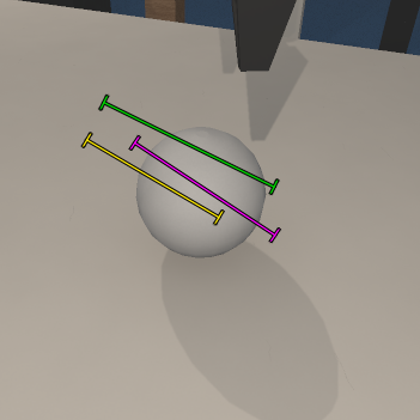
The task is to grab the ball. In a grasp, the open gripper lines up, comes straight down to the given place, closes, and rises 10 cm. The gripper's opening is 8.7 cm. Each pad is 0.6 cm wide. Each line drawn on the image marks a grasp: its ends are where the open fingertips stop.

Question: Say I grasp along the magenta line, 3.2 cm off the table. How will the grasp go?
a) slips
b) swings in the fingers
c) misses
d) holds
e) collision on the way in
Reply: d
